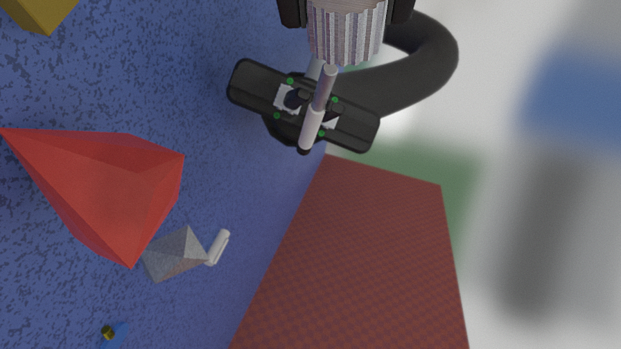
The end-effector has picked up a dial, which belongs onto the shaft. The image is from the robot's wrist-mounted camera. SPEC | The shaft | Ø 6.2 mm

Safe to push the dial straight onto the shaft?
Not yet. Swing the dial's tail end 15° right and 6° to the near side, pivoting on its leading end. Move the dial 1.6 mm left. Then push it straight on.
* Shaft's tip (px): [330, 68]
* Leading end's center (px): [344, 40]
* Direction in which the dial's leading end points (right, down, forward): [0.05, 0.51, 0.86]
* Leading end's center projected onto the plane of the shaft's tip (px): [334, 68]
